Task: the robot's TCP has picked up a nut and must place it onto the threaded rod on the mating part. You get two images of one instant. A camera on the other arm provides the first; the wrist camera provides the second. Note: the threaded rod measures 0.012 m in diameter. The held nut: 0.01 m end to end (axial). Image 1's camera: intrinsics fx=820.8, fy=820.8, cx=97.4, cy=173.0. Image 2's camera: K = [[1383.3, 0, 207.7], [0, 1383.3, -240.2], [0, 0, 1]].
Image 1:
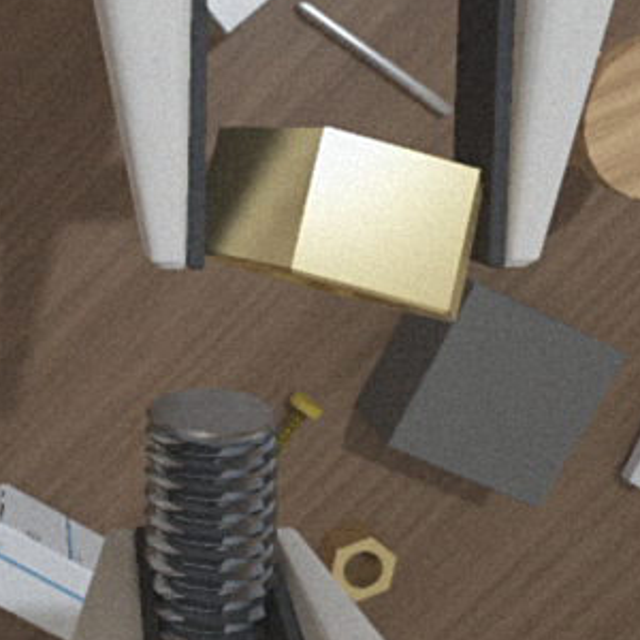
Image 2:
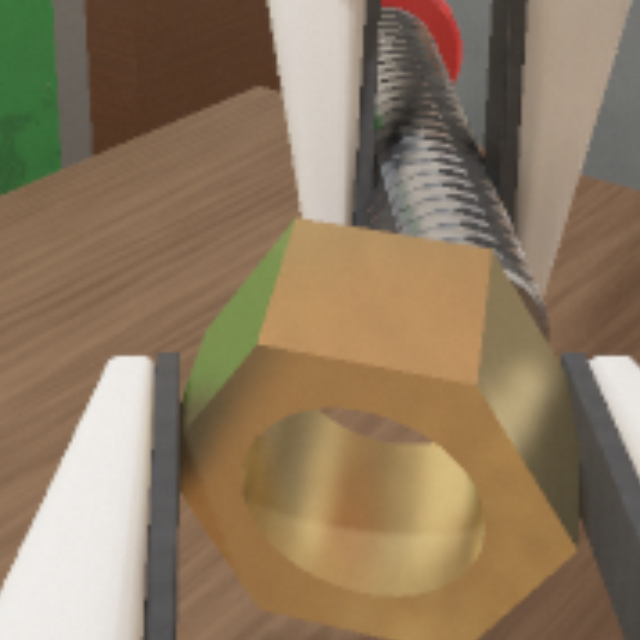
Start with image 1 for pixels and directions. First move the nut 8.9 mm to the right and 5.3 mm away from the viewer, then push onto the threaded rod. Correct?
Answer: No. That move goes the wrong way. Swing the nut's rear end 13° to the left and 14° toward the viewer, pivoting on its leading end. Move the nut 8.9 mm to the left and 5.3 mm away from the viewer. Then guide it straight on.
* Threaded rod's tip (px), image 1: (211, 409)
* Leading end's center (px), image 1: (322, 287)
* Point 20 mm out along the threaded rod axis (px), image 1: (213, 185)
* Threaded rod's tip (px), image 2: (467, 340)
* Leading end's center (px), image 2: (388, 360)
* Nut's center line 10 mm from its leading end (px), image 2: (361, 501)
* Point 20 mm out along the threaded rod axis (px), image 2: (537, 562)
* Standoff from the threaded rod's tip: 12.5 mm
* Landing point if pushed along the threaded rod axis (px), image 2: (363, 245)
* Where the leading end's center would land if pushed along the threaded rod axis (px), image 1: (319, 440)

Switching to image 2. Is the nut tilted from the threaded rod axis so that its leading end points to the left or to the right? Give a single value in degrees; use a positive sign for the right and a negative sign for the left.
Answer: 17

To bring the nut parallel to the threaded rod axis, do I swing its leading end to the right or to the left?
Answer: Left
